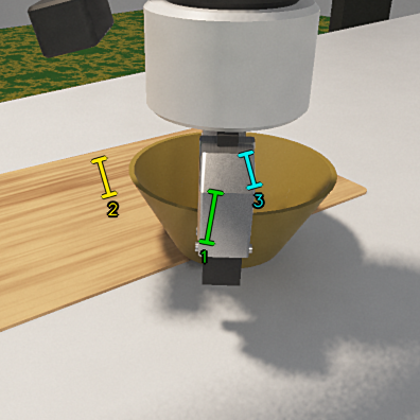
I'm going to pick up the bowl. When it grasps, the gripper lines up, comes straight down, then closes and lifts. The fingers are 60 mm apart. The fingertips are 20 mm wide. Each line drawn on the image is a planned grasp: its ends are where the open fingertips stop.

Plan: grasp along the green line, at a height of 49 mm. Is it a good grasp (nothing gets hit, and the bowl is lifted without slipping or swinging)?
No.
